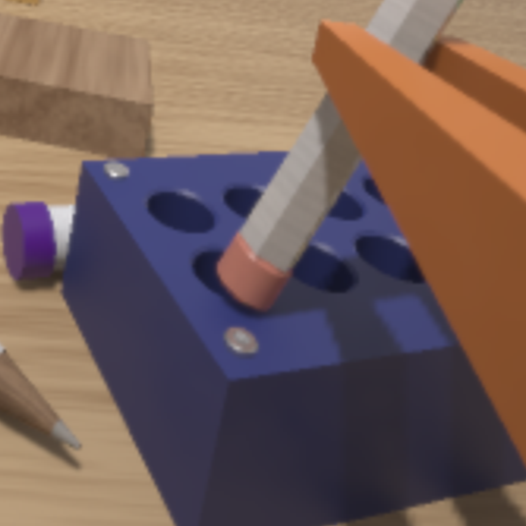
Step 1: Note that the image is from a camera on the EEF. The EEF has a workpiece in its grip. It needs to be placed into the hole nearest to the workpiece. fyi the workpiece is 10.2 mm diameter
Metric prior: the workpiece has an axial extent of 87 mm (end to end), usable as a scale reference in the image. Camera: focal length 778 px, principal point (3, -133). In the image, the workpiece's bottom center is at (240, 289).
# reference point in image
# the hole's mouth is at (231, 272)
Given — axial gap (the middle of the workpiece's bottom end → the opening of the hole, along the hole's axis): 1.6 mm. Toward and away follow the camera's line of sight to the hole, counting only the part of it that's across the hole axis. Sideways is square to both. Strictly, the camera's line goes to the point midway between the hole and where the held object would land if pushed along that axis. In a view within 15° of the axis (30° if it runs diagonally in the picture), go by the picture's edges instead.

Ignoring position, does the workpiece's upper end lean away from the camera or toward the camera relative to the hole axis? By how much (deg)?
Away, 10°
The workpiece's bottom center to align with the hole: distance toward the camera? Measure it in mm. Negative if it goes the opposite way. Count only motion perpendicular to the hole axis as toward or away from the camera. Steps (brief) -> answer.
Bottom at (240, 289), hole at (231, 272)
Gap along the axis ≈ 1.6 mm
Pushed straight in, it lands at (239, 297)
Its miss has a component of 21.2 px toward the camera
Scale that way ≈ 3.52 px/mm
Offset = 21.2 / 3.52 = 6.0 mm
Answer: -6.0
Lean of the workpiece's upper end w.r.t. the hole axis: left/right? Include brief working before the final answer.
Bottom at (240, 289)
50 mm back along its center line: (396, 43)
If it were straight, that would be at (298, 15)
The difference has a component of 104.8 px right
At about 6.87 px/mm, that's 104.8 / 6.87 = 15.3 mm
Its upper end leans asin(15.3 / 50) = 18° that way, so its bottom points left
Answer: Right
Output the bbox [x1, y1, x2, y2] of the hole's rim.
[193, 247, 270, 300]
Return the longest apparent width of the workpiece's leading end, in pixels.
55 px
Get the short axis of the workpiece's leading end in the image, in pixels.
20 px
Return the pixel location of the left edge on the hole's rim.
(193, 258)
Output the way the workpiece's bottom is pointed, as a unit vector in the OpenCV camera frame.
[-0.46, 0.88, 0.14]
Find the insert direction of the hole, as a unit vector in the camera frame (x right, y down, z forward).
[-0.13, 0.97, 0.18]
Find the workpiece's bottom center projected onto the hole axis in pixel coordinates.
(233, 264)
